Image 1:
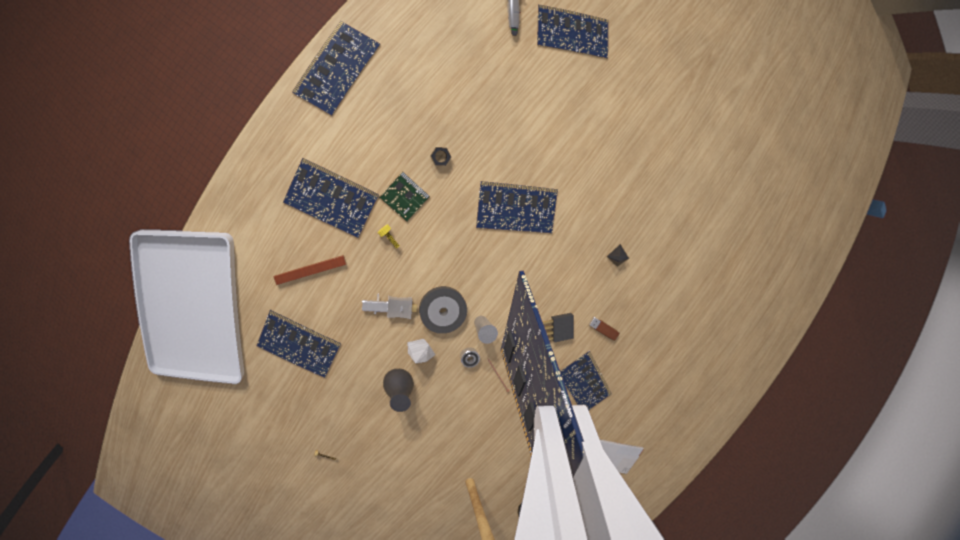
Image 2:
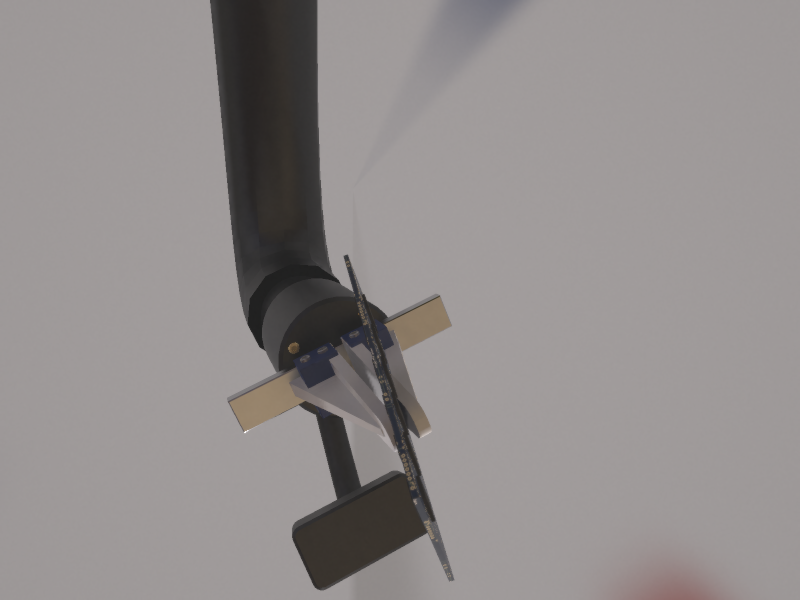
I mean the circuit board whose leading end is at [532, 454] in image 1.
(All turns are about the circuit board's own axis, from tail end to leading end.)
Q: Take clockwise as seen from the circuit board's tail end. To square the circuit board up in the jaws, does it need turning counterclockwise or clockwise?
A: clockwise
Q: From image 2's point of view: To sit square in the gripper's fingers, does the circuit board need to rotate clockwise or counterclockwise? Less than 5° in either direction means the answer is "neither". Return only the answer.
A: counterclockwise
